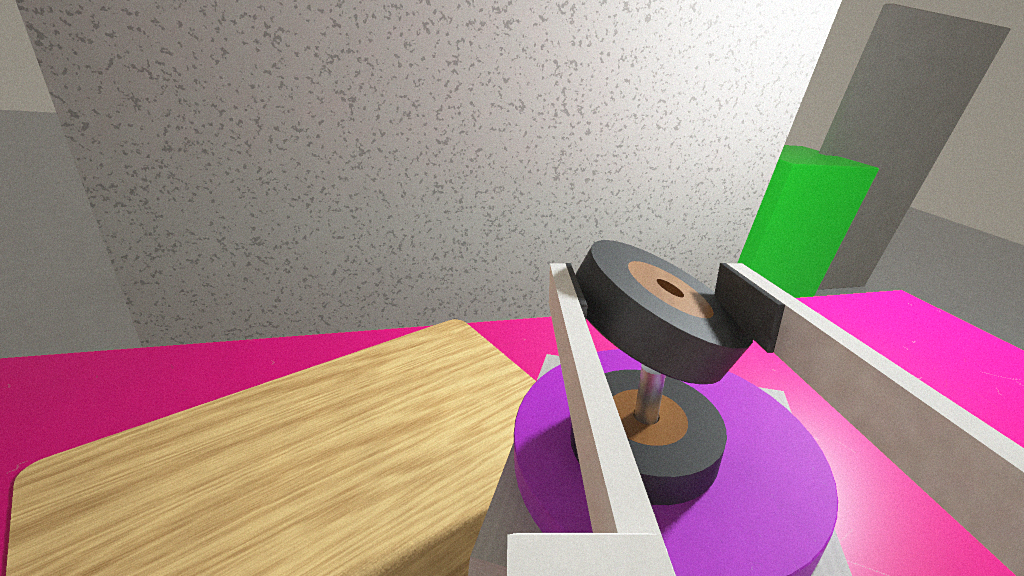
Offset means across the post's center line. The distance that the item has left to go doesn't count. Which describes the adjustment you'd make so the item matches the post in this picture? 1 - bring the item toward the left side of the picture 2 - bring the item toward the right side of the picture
2

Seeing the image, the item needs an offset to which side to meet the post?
The right

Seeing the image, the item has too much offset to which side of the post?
The left

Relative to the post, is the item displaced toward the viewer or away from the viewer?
Toward the viewer

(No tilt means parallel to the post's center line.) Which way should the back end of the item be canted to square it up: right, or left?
It should be canted left.
